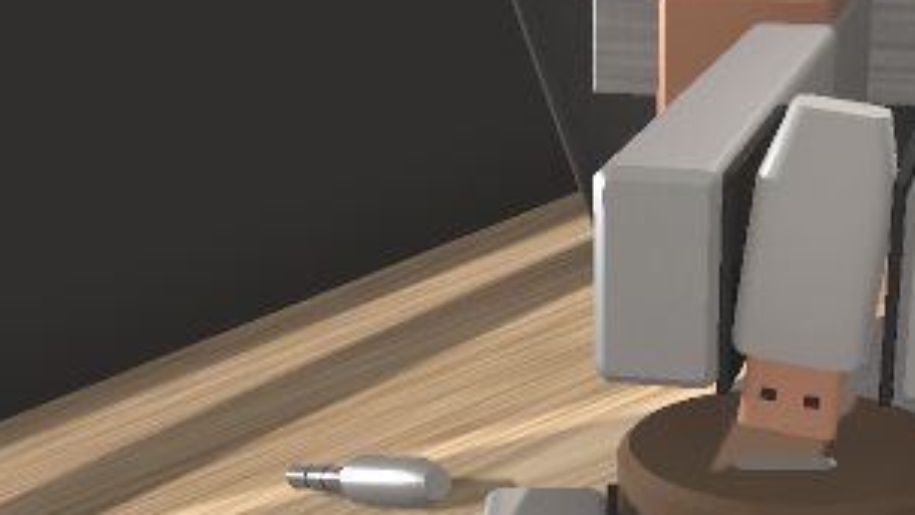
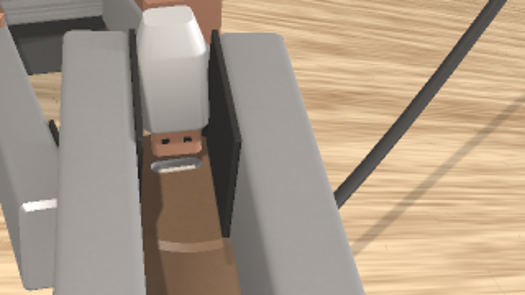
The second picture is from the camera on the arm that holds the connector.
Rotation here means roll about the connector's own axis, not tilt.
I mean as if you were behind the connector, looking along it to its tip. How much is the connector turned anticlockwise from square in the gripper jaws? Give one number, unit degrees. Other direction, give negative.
1
